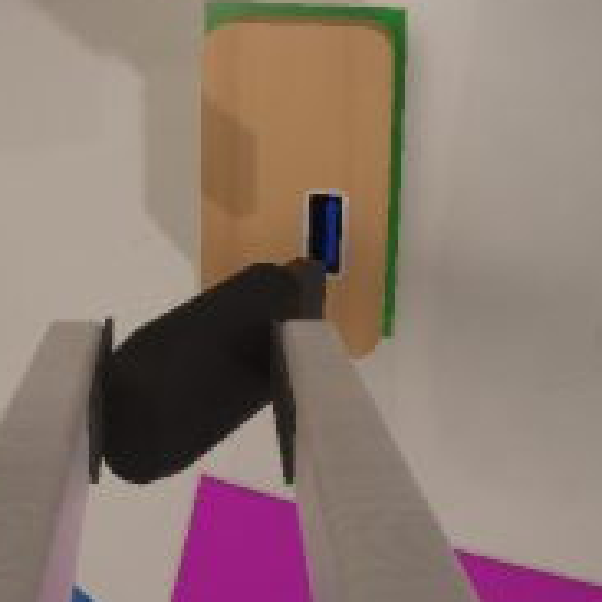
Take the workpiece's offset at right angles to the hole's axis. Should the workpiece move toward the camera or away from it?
toward
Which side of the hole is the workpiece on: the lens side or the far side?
the far side
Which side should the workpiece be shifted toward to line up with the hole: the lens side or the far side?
the lens side
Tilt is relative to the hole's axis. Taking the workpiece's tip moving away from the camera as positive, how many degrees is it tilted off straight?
-5°
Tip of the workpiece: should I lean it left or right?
Left.
